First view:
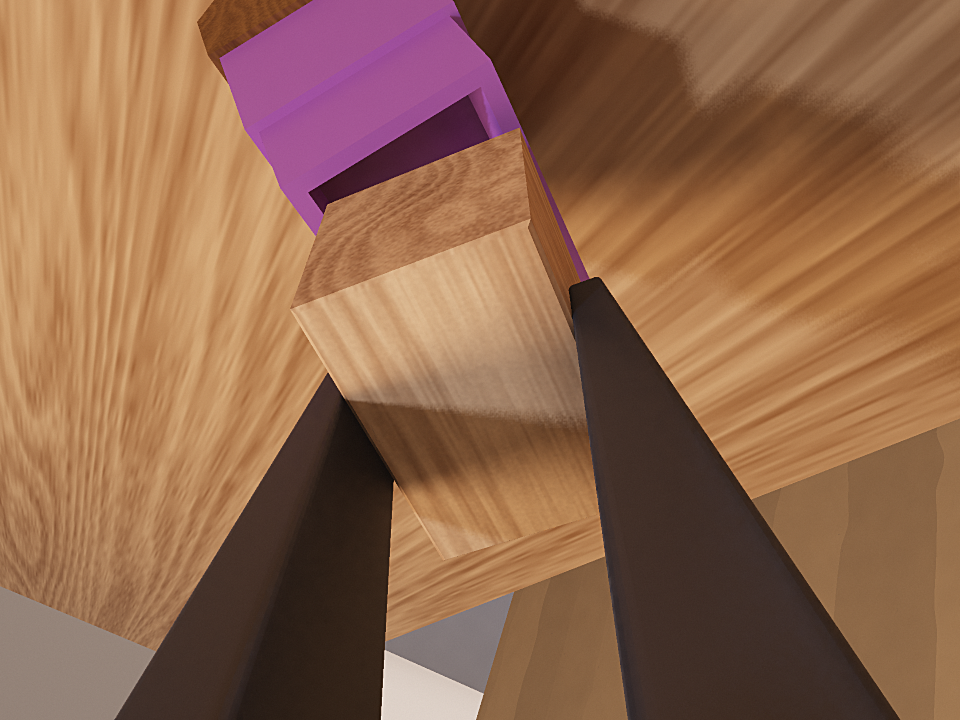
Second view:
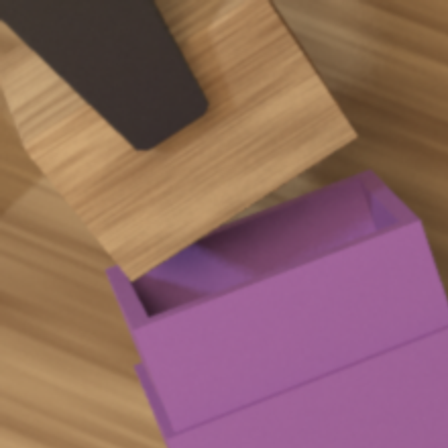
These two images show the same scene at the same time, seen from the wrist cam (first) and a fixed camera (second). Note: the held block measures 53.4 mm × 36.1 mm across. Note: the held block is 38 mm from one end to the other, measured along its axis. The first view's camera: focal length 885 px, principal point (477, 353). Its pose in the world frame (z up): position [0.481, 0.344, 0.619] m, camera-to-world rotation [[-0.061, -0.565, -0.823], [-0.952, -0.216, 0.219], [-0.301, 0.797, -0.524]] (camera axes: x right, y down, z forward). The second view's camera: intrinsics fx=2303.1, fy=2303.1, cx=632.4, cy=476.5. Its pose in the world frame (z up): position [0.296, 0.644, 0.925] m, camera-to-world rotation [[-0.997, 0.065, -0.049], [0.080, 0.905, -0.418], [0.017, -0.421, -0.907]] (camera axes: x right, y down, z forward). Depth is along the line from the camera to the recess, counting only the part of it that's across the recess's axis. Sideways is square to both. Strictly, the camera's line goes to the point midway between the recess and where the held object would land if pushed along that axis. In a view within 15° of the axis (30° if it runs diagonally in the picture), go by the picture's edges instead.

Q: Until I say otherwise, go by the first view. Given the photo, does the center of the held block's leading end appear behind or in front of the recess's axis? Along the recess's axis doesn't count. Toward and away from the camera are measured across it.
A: In front
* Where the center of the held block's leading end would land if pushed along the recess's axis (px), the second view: (254, 248)
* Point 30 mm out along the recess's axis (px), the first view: (508, 330)
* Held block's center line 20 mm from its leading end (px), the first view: (480, 349)
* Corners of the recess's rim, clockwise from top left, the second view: (123, 268), (358, 179), (399, 222), (148, 318)
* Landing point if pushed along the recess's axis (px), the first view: (449, 241)
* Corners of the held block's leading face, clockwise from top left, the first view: (333, 204), (516, 131), (611, 369), (450, 422)
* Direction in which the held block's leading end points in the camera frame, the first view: [0.00, -0.54, 0.84]
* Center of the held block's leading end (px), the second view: (224, 168)
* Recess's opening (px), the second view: (258, 245)
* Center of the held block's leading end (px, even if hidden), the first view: (480, 291)
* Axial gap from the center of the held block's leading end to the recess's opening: 18 mm
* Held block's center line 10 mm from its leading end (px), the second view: (199, 133)

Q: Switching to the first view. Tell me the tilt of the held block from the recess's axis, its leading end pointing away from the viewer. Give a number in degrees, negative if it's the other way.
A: 16

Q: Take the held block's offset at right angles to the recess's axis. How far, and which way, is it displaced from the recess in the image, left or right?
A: 1 mm left

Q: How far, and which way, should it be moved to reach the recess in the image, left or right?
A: 1 mm right
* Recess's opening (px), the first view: (454, 242)

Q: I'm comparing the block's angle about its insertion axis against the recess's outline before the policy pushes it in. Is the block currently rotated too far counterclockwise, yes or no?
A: No.

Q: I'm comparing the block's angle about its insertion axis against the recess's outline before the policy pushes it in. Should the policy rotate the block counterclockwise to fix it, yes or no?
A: Yes.

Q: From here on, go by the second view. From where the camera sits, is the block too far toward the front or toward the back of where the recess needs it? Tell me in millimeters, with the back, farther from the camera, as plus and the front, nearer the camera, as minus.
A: -1 mm

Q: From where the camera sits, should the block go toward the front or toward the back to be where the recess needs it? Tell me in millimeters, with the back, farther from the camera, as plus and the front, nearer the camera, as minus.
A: +1 mm

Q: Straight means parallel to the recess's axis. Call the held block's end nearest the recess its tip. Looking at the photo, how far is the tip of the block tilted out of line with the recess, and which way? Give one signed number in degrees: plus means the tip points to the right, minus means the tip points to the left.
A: 14°

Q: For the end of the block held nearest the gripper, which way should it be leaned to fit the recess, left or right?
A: right

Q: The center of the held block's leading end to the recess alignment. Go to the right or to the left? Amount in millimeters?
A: Right, 1 mm

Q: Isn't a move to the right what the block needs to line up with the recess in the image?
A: Yes
